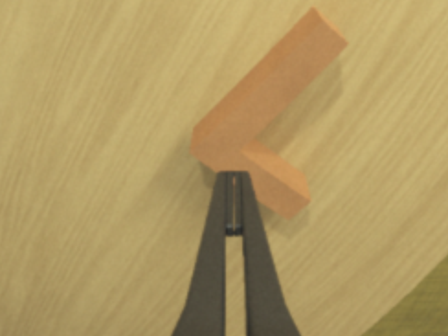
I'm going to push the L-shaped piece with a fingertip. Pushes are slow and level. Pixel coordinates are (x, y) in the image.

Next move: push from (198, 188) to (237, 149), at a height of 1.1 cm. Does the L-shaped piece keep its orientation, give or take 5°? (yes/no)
yes
